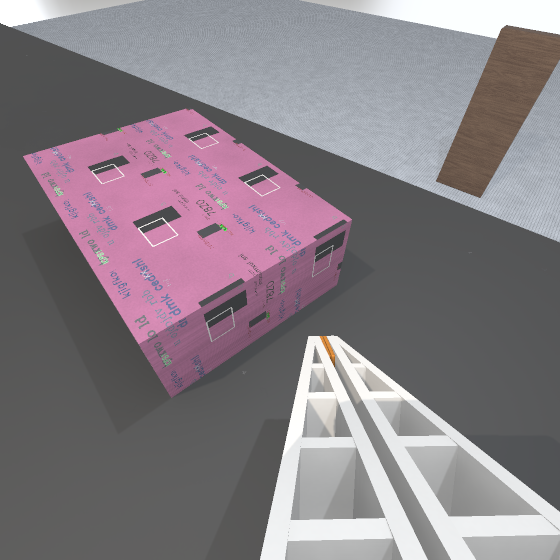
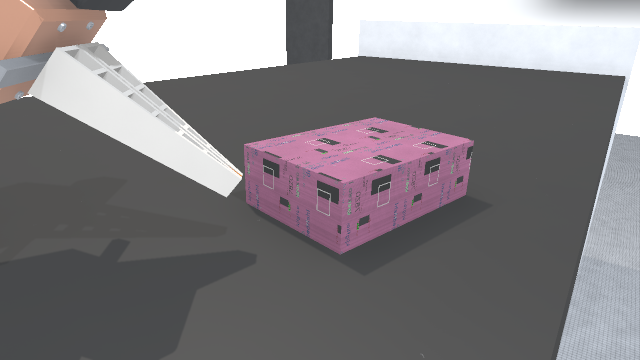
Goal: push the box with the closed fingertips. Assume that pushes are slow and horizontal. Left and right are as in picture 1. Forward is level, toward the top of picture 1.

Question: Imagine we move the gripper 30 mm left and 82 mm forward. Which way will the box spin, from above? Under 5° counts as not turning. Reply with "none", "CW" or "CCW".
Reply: CCW

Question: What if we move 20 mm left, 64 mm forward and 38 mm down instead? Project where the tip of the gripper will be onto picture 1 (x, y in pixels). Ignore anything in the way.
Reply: (269, 284)

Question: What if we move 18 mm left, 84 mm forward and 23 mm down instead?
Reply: (274, 242)
